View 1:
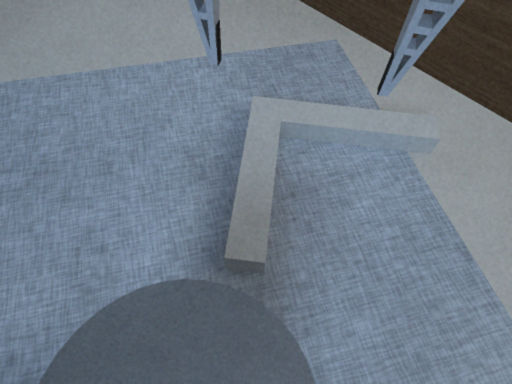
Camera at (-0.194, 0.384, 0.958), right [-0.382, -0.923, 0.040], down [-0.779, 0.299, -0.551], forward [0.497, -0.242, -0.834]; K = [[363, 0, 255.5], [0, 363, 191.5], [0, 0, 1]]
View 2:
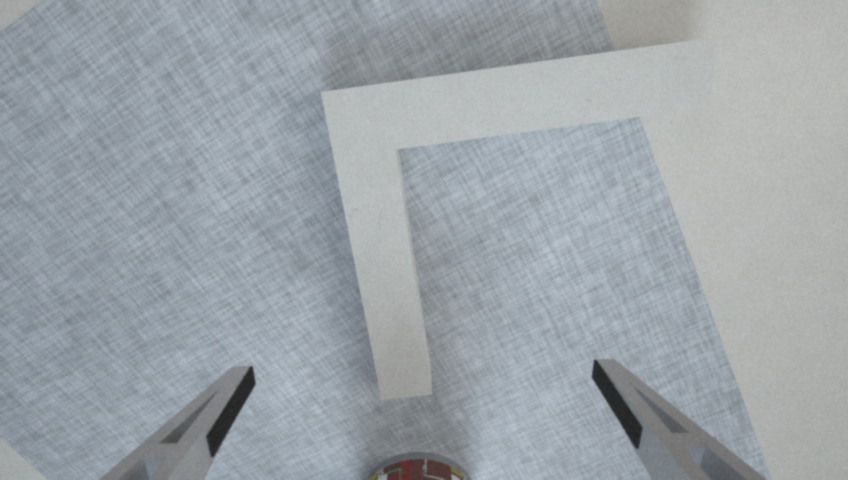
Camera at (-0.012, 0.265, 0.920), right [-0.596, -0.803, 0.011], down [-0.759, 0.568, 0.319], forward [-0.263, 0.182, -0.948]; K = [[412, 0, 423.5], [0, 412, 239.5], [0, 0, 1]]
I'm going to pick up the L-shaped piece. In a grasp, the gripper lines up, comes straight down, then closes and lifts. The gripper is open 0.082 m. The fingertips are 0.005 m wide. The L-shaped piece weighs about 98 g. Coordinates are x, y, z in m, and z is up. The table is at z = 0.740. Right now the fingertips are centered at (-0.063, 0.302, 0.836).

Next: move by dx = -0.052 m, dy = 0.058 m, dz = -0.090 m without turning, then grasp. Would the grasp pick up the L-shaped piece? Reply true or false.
false

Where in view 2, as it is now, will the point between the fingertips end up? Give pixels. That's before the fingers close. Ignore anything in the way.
(392, 388)

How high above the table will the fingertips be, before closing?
0.005 m
